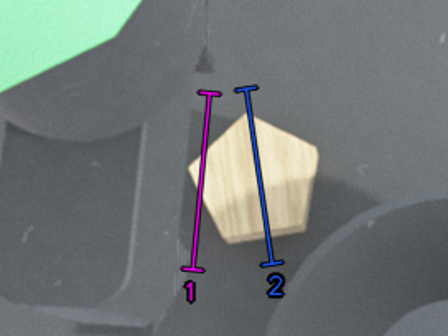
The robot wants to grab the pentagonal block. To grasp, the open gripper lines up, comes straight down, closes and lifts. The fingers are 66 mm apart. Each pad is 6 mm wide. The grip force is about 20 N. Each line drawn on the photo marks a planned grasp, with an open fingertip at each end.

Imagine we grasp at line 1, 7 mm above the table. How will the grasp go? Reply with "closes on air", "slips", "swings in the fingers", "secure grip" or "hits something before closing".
slips
